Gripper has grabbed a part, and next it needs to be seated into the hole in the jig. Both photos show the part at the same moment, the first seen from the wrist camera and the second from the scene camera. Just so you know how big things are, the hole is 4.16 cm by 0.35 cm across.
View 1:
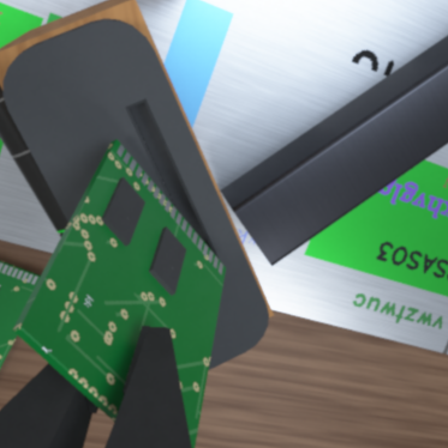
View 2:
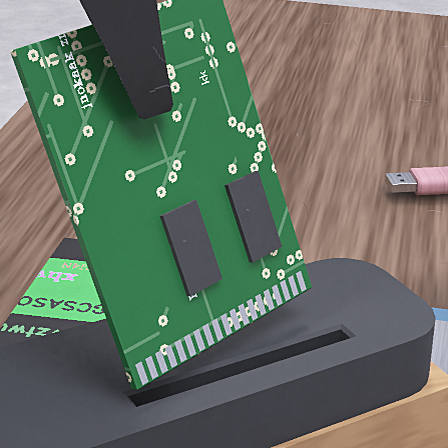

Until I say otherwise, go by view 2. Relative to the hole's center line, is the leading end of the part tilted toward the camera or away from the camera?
toward
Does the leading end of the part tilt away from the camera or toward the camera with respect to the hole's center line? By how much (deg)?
toward, 14.1°
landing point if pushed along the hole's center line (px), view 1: [169, 201]
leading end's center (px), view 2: [227, 335]
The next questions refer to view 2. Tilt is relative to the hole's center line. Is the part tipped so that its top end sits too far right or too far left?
left
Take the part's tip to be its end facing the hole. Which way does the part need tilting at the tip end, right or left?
Left
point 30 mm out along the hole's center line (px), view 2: [249, 207]
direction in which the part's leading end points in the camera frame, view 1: [0.02, -0.53, 0.85]
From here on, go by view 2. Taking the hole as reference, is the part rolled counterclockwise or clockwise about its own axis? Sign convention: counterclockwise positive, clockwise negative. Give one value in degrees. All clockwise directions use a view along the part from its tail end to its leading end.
+12.8
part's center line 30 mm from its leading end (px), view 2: [172, 170]
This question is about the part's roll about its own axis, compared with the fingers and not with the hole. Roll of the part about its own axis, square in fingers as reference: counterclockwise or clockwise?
counterclockwise
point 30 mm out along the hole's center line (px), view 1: [192, 231]
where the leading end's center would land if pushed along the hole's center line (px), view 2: [227, 359]
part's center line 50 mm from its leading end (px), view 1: [117, 380]
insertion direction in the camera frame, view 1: [-0.28, -0.27, 0.92]
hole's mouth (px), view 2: [245, 362]
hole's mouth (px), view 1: [175, 189]
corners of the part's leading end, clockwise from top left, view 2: [132, 389], [306, 287], [311, 288], [138, 390]
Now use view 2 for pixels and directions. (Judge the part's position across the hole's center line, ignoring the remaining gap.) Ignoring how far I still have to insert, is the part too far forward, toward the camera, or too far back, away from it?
It's too far back.
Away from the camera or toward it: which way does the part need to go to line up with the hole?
toward
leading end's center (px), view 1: [171, 208]
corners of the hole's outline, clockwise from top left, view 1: [129, 108], [144, 102], [217, 262], [204, 268]
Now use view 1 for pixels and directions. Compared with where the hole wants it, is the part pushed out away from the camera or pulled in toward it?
Pushed out
